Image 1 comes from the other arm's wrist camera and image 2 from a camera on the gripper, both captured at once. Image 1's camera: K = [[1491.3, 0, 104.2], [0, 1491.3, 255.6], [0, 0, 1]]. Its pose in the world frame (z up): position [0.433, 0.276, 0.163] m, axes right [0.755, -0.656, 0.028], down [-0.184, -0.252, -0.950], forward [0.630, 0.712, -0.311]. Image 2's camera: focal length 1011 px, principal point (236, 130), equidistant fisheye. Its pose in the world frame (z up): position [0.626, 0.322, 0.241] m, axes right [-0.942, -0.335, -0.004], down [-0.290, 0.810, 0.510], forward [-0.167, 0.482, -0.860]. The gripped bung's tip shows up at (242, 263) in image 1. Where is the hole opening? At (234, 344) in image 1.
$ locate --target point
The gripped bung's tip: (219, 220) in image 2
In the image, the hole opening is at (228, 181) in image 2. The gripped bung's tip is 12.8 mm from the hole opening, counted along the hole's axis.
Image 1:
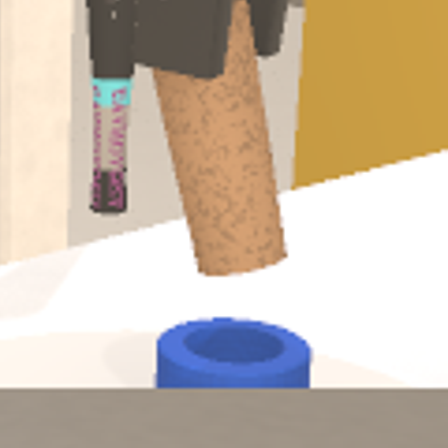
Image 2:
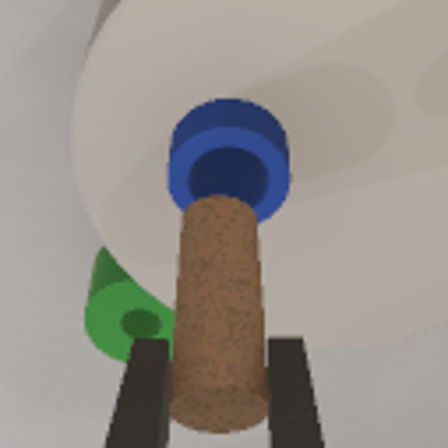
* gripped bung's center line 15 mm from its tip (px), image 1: (224, 168)
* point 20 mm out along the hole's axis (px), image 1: (241, 220)
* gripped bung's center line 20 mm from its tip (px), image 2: (219, 311)
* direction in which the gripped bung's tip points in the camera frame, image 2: [-0.01, -0.71, 0.70]
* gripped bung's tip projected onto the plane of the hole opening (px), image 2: (220, 181)
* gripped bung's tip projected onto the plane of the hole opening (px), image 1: (237, 340)
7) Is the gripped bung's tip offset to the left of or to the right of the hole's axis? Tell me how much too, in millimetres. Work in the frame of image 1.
0.6 mm right
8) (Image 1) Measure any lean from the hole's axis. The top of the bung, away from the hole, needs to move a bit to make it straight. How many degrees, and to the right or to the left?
14° to the right
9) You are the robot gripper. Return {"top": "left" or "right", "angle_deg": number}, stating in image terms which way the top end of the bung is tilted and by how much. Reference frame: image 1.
{"top": "left", "angle_deg": 14}
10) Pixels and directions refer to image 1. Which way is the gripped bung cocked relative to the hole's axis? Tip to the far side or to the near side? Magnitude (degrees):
5° to the near side
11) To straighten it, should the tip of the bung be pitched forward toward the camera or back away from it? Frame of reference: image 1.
The tip should be pitched back away from the camera.
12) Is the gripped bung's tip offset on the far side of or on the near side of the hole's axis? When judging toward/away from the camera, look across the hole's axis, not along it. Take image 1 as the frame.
far side
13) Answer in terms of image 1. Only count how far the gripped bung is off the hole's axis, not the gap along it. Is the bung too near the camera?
No
